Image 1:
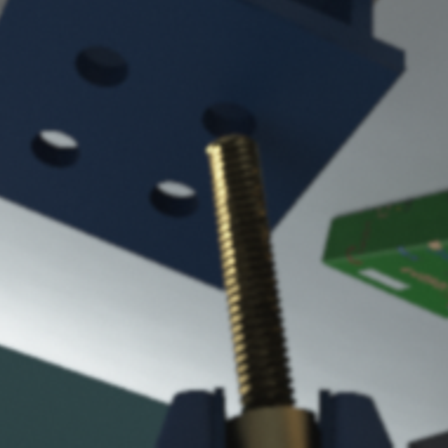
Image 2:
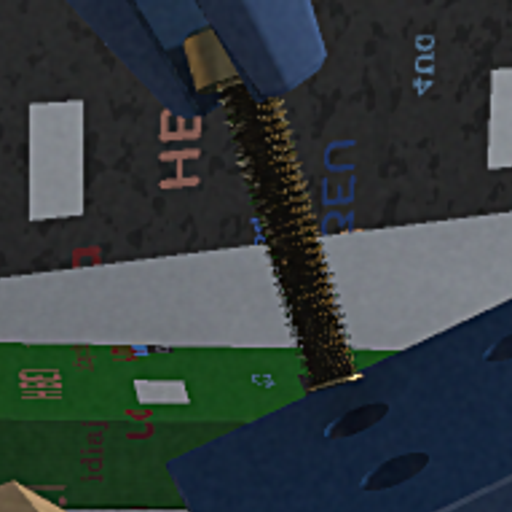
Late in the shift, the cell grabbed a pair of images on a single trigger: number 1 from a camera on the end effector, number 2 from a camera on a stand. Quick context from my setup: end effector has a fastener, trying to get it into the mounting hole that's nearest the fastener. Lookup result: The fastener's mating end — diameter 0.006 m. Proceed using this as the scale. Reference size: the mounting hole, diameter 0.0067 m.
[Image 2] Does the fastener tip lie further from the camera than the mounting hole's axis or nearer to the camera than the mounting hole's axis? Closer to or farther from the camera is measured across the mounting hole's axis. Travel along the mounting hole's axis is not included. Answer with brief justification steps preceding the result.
Image 2: leading end at (335, 386), mounting hole at (356, 420)
Image 1: leading end at (232, 145), mounting hole at (229, 122)
Let g be the gap along the axis, d the offset away from image 2's camera, and s the offset to the right in image 2
s ≈ -0.5 mm
In image 2 it looks 3.8 mm out along the axis: 0.95 g + 0.33 d = 3.8
In image 1 it looks 0.8 mm across the axis (right is positive): 0.92 d - 0.4 s = 0.8
Solving: g = 3.8 mm, d = 0.7 mm
So: further

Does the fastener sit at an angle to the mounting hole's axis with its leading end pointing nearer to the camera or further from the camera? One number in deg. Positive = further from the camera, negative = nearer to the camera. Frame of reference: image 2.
-20
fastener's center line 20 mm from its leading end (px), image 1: (256, 319)
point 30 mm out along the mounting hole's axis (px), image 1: (197, 344)
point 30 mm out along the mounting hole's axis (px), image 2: (223, 134)
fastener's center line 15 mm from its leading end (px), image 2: (289, 232)
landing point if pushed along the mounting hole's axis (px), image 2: (351, 420)
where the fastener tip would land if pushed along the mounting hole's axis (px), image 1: (235, 122)
